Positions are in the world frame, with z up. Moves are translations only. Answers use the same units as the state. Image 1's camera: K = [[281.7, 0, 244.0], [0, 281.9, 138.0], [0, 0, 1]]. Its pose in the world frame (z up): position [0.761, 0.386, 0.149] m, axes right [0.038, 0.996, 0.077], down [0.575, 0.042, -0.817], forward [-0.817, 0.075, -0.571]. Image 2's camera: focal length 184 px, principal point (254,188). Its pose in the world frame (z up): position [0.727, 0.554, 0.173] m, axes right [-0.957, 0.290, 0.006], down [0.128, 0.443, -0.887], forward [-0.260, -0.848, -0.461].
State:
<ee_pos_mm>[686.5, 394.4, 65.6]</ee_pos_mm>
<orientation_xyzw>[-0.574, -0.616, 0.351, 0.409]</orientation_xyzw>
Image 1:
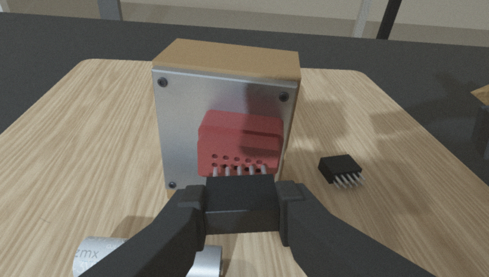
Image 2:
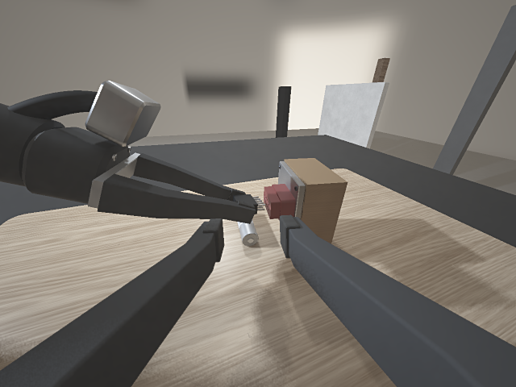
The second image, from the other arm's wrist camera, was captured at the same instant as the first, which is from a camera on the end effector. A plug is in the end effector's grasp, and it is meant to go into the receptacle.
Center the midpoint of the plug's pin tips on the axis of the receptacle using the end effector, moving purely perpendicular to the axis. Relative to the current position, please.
[-0.3, -2.1, -0.7]
